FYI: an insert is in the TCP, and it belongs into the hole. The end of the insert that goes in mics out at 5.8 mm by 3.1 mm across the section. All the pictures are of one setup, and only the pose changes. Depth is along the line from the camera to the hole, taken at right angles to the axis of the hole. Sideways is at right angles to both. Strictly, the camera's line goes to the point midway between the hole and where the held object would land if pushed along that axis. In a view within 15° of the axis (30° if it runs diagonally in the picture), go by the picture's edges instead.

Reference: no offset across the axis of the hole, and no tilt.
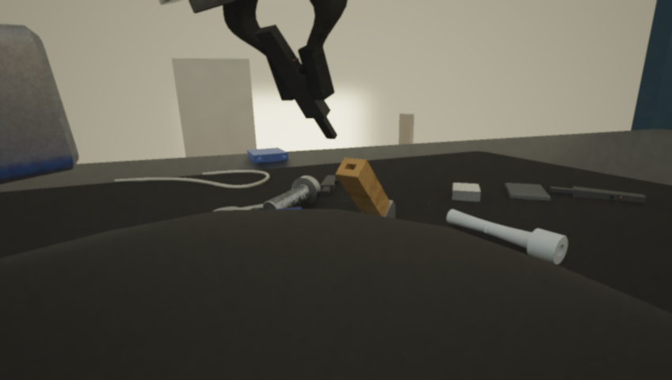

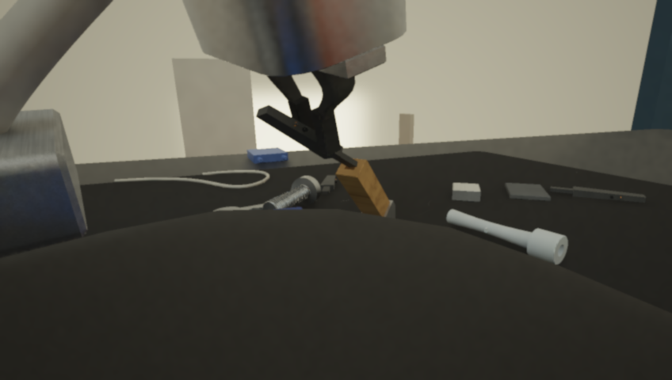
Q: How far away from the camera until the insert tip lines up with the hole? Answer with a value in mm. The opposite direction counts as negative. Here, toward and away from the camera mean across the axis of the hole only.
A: 4
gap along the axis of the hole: 3 mm

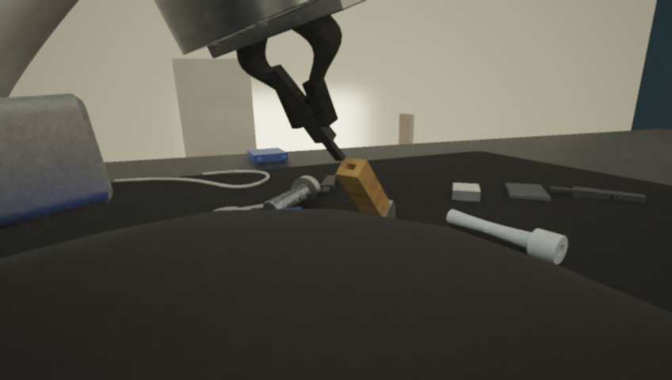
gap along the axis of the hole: 8 mm

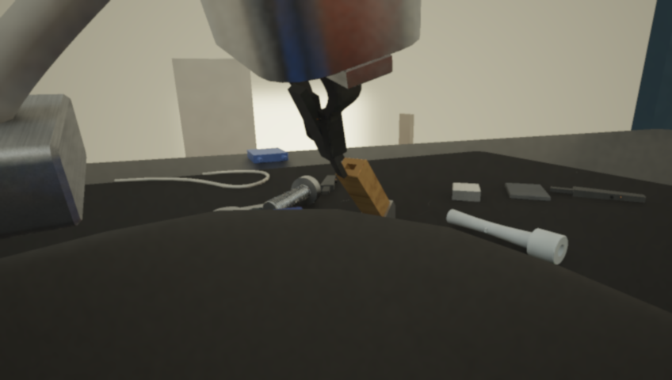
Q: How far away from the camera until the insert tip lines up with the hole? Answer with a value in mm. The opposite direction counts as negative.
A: 5
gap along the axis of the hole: 2 mm

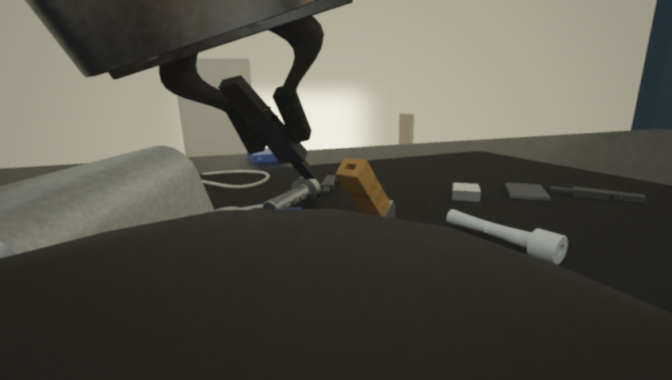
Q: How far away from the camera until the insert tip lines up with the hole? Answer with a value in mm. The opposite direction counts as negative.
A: 16
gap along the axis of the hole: 24 mm

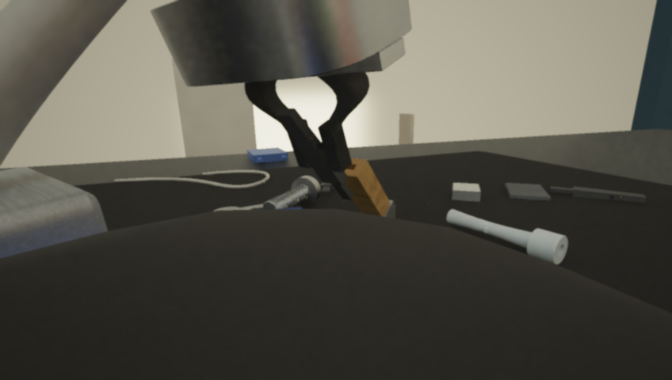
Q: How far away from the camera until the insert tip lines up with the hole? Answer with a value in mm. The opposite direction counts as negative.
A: 20
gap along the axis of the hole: 1 mm

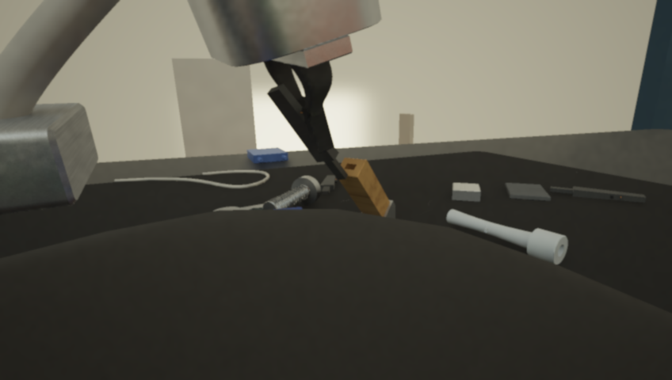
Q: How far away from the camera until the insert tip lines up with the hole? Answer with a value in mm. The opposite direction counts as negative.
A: 5
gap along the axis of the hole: 1 mm
